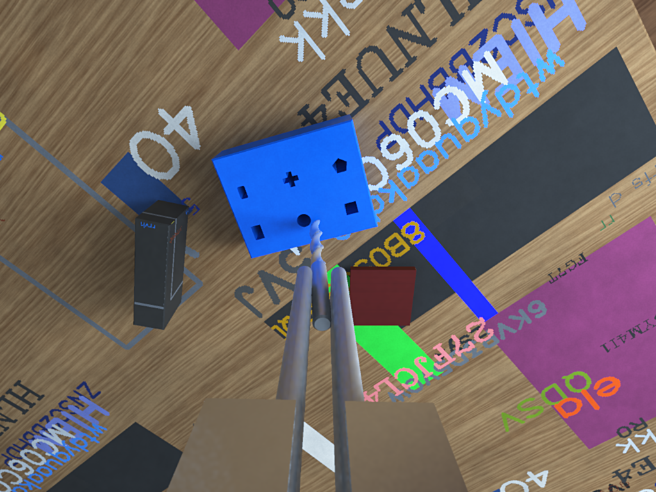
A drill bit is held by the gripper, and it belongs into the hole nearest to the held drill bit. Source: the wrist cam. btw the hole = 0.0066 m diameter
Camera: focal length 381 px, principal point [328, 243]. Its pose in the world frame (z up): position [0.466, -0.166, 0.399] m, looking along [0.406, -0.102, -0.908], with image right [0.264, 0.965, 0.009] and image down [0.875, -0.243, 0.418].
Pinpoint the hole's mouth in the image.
[303, 220]

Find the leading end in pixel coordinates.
[315, 224]

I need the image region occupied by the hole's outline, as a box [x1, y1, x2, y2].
[296, 213, 310, 226]

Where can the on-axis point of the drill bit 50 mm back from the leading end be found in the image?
[319, 278]

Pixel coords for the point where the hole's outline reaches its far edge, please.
[303, 226]

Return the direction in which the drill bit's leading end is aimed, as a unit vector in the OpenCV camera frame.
[-0.06, -0.42, 0.91]

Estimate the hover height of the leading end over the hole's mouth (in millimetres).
2.7 mm

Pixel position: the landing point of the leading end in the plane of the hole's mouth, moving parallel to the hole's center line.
[315, 222]

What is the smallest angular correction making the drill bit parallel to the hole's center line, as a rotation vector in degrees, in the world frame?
[3, -1, 0]

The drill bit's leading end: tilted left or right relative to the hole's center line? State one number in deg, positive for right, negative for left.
-3

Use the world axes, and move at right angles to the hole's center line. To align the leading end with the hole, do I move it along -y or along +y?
-y

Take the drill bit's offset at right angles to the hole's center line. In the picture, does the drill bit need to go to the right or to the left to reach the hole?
It needs to go to the left.

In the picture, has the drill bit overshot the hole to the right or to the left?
It has overshot to the right.

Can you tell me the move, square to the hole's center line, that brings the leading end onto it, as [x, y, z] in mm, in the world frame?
[-2.3, -5.0, 0.0]
